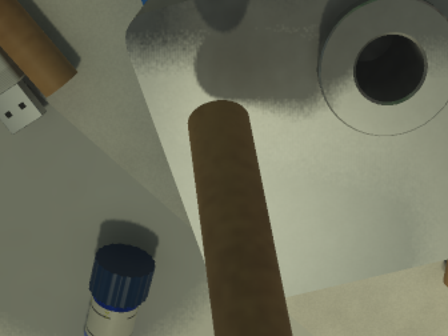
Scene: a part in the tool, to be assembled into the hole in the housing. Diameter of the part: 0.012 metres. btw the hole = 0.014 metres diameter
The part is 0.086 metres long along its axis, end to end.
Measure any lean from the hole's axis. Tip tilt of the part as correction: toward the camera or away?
As correction, the tip should be tilted 29° away from the camera.

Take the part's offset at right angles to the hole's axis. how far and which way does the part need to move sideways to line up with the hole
35.3 mm right

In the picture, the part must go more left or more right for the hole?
More right

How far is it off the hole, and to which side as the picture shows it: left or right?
35.3 mm to the left
